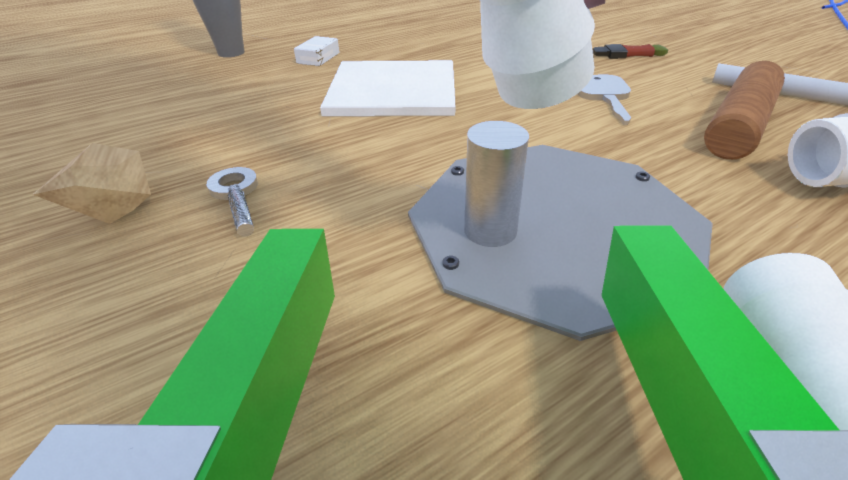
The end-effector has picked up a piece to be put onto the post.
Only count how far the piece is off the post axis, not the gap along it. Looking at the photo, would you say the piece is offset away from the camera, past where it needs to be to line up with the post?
No
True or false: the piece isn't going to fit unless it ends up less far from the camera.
False
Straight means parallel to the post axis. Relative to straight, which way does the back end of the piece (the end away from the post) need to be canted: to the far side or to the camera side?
Far side
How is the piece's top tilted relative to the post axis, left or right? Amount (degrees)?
Left, 17°
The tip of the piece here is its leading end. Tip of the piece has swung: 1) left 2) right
2
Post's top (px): [498, 134]
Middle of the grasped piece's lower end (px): [544, 77]
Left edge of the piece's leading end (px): [498, 86]
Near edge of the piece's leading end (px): [547, 108]
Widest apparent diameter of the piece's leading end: 99 px
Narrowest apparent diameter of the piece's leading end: 57 px
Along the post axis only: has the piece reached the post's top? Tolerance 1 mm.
No
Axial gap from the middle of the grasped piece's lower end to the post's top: 0.0190 m
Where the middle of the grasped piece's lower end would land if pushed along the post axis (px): [535, 143]
